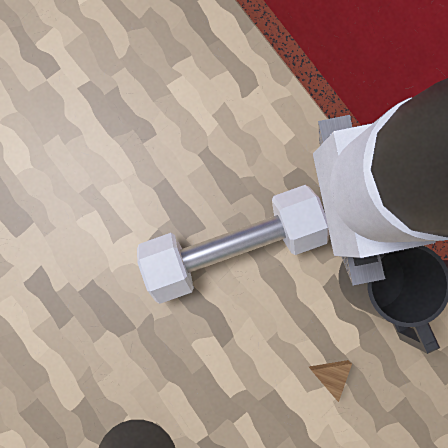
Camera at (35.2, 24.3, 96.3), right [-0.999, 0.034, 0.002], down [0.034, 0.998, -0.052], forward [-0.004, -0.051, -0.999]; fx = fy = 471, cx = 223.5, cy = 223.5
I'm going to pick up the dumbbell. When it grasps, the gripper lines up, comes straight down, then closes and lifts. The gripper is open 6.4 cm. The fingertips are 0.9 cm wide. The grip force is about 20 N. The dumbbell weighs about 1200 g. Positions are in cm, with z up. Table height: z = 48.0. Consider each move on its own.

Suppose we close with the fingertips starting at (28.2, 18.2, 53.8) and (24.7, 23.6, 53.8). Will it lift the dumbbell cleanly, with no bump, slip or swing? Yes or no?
No

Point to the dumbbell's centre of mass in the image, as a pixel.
(232, 243)

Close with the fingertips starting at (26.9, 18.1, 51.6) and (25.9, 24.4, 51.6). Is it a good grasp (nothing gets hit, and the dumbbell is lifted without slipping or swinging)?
No
